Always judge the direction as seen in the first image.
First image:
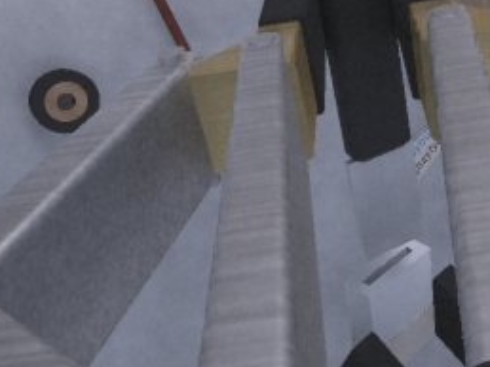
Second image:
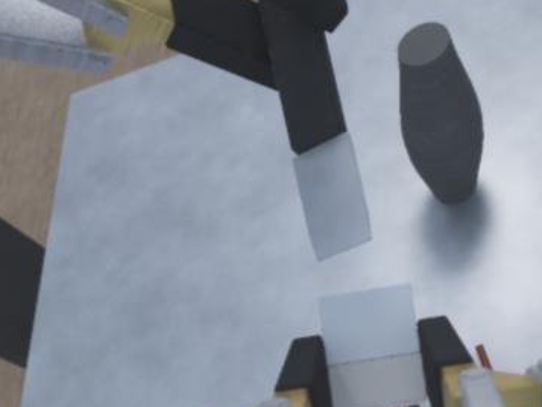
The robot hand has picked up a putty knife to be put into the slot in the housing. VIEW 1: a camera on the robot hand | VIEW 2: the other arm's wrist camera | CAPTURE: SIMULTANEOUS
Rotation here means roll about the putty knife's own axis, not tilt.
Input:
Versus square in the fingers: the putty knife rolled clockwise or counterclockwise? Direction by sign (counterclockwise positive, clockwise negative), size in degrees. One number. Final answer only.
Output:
25
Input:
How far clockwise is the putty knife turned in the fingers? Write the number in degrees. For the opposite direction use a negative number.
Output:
-25
